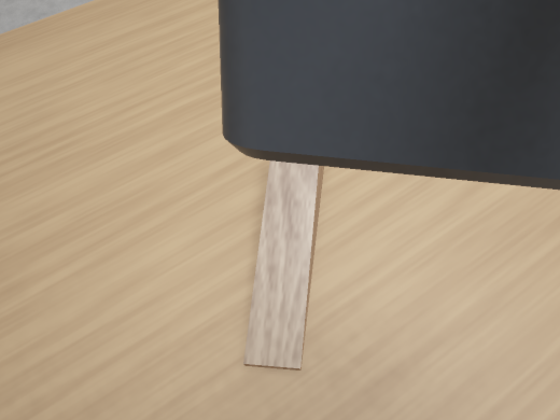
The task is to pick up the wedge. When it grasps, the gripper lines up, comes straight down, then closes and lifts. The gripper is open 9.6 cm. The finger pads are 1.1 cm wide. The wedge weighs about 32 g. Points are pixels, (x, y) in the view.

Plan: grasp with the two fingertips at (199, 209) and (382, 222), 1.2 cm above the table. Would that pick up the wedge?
Yes.
